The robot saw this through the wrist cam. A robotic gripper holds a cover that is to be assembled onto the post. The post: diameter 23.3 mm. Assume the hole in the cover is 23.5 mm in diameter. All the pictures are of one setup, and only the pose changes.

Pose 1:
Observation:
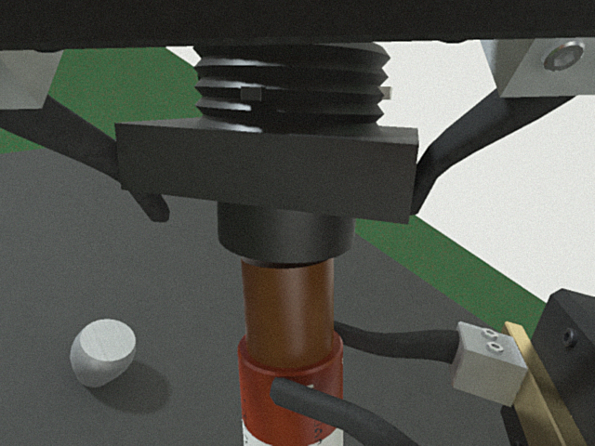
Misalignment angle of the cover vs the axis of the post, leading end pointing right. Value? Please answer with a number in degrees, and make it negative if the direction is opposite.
-4
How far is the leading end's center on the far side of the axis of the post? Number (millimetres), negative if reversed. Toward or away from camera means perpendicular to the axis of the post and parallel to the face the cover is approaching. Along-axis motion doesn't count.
0.1
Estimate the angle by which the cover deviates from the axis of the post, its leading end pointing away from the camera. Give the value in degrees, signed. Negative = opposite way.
5
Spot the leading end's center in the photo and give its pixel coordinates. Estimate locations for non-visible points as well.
(286, 236)

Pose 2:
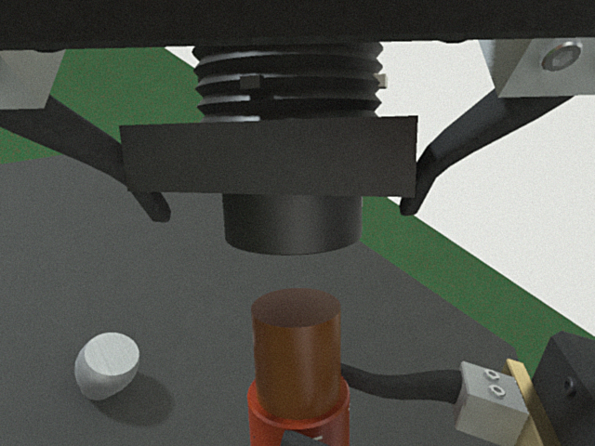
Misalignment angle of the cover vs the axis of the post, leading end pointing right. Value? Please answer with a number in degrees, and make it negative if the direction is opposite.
0
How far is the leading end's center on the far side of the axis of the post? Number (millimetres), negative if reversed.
0.0
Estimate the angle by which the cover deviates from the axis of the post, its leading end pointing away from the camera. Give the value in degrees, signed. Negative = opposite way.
0
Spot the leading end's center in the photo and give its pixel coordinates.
(293, 234)

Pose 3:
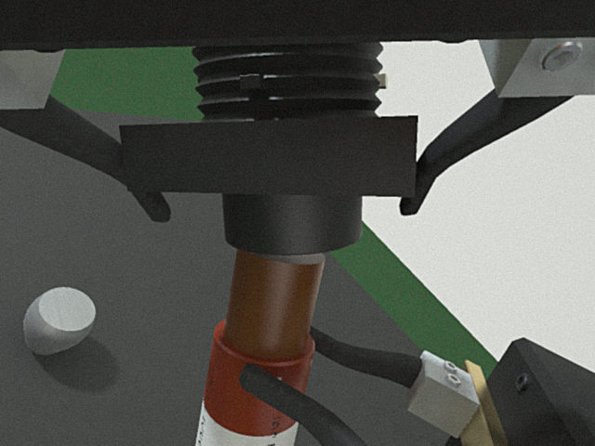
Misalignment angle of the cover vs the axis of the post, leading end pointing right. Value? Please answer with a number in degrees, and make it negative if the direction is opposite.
12
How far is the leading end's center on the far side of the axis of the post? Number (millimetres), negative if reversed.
-5.3
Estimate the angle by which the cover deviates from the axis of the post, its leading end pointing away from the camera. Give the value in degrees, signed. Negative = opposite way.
3
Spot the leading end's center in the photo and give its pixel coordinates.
(293, 234)

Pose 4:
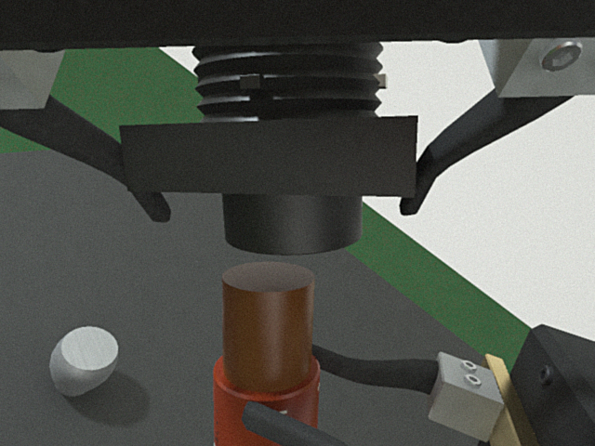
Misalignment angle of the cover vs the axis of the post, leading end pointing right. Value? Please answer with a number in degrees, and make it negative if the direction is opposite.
3
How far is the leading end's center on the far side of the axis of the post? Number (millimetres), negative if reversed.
0.1
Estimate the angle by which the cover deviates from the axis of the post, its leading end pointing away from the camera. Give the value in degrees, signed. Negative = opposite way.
2
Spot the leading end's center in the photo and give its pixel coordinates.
(293, 234)

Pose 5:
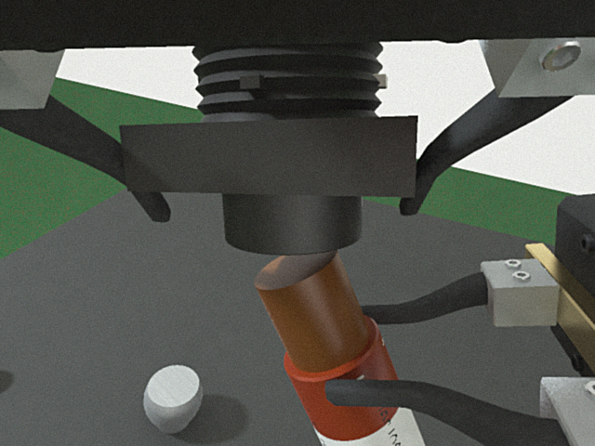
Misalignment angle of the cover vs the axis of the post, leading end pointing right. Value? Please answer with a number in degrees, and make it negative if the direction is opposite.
-21
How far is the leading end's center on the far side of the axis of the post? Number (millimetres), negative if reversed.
-2.4
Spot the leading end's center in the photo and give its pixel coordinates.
(293, 234)

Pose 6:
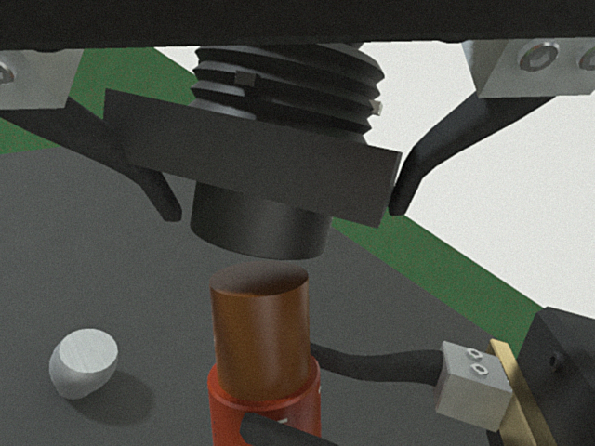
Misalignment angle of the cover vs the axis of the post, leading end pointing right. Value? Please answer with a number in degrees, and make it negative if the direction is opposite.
-13
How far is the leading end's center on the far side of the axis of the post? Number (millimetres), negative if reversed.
6.6
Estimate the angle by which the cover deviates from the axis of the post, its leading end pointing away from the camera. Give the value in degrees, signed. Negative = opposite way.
2
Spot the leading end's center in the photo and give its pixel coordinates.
(259, 235)

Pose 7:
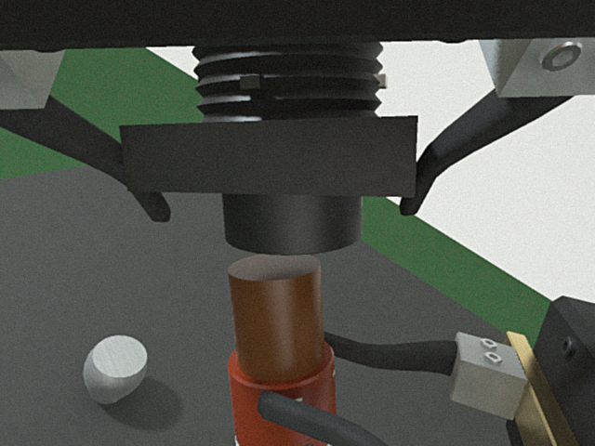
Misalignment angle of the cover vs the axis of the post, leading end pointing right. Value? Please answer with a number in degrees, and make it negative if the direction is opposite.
-2
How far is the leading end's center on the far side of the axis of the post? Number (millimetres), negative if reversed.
-0.4
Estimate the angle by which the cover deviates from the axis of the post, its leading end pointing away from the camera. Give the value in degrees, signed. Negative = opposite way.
2
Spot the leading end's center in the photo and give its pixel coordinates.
(293, 234)

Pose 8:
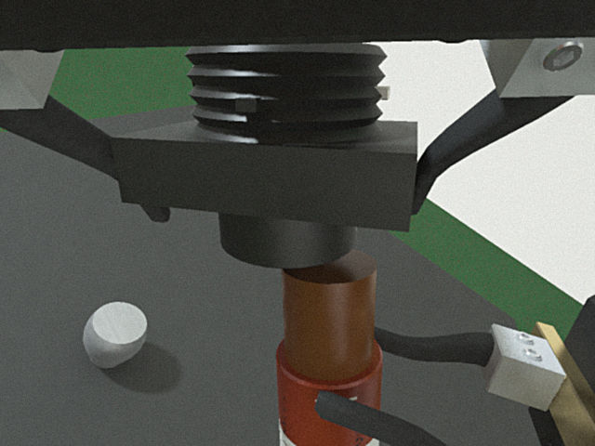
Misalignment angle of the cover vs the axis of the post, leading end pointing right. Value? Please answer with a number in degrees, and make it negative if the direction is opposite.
-2
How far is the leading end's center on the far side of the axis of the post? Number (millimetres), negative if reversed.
3.8
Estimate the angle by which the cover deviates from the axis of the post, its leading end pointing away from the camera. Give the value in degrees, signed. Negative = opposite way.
4
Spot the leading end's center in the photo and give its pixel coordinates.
(288, 237)
